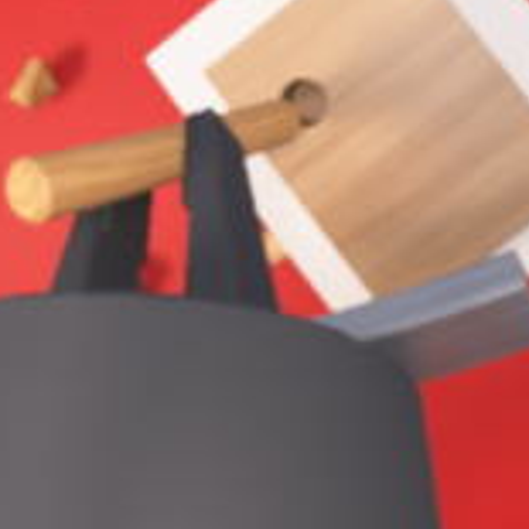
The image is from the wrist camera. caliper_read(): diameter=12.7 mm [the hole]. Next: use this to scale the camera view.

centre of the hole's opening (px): (303, 103)
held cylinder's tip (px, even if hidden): (284, 120)
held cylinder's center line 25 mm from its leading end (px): (221, 139)
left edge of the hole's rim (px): (278, 103)
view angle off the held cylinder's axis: 34°

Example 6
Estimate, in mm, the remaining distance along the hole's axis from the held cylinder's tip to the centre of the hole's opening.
Hard to tell when looking along the axis: about 0 to 17 mm. A look from the side would settle it.
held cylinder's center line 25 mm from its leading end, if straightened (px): (259, 130)
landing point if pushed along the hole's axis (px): (292, 117)

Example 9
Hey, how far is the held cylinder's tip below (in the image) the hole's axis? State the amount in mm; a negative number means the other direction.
4

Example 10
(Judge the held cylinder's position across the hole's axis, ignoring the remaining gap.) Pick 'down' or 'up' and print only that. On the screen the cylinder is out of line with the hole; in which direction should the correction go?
up

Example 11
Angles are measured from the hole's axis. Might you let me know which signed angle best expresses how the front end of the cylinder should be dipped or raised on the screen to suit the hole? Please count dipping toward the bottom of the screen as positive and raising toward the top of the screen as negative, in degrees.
+5°

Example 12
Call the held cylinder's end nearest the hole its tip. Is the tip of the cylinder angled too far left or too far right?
Too far right

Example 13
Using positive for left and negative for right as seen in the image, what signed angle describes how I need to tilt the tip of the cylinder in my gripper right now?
21°
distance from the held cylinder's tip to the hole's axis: 5 mm
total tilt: 21°
